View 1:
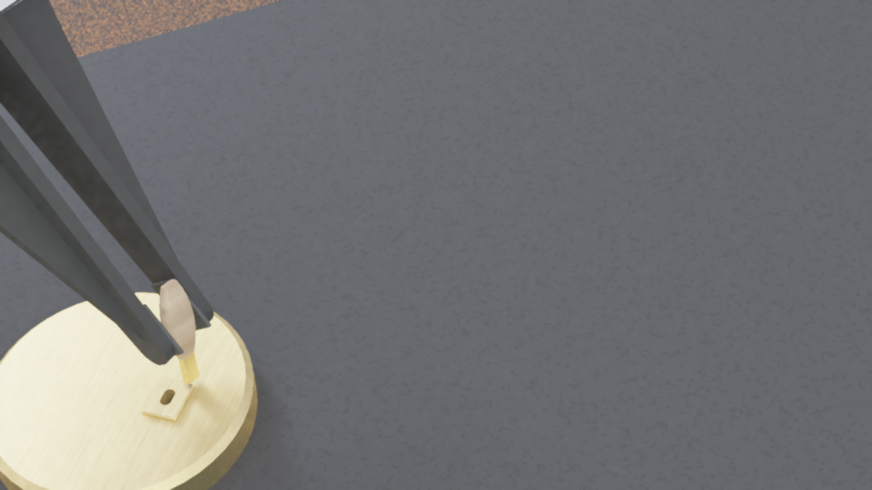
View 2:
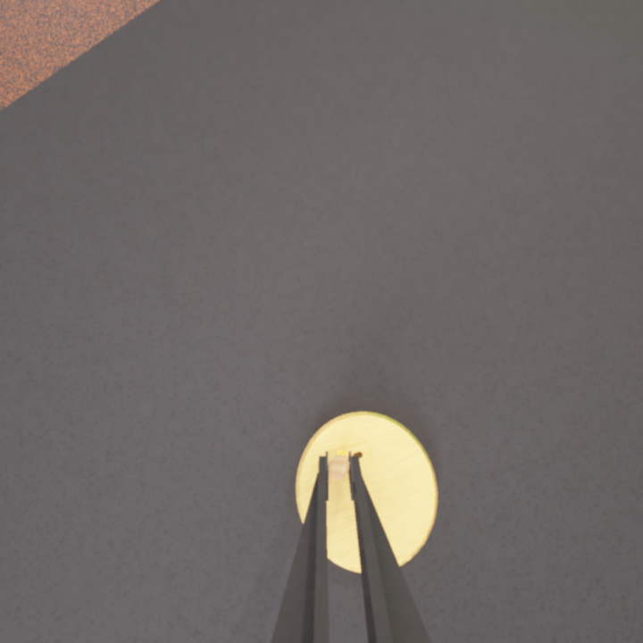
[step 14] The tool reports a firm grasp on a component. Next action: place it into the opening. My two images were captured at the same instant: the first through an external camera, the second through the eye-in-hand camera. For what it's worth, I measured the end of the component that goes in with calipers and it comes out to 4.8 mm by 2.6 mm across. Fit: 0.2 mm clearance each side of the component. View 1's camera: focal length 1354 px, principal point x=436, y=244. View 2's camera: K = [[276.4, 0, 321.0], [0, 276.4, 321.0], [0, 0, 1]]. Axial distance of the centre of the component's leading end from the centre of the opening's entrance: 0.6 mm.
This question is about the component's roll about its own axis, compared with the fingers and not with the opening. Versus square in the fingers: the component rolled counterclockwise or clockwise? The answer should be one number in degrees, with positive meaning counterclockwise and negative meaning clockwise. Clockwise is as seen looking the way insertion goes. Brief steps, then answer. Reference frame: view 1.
Across its tip, its midline runs from x=185, y=383 to x=198, y=373
Square in the fingers, that would run from x=185, y=383 to x=198, y=373
So it's rolled about 0°
So: 0
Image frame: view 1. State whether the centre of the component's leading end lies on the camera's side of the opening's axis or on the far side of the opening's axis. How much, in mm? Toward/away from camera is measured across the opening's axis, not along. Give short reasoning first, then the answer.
Tip at x=191, y=378, opening at x=167, y=397
Gap along the axis ≈ 0.6 mm
Pushed straight in, it lands at x=192, y=379
Its miss has a component of 10.4 px away from the camera
Scale that way ≈ 2.98 px/mm
Offset = 10.4 / 2.98 = 3.5 mm
So: 3.5 mm to the far side
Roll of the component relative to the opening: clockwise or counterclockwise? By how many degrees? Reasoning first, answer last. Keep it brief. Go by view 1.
Across its tip, its midline runs from x=185, y=383 to x=198, y=373
Matched to the opening, that would run from x=187, y=384 to x=195, y=373
So it's rolled about 18° clockwise
So: 18° clockwise
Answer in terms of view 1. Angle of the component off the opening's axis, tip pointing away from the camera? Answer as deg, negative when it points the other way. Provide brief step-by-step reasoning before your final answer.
If it were straight, the component would be seen about 40° from end-on
It's seen about 55° from end-on
Its rear end leans 55 - 40 = 15° away from the camera, so its tip points towards the camera
So: -15
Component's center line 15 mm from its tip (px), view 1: x=180, y=331
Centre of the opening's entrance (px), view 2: x=357, y=455
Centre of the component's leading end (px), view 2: x=342, y=452
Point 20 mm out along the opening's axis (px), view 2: x=363, y=461
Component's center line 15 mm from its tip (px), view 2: x=339, y=463
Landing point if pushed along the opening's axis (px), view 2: x=342, y=452
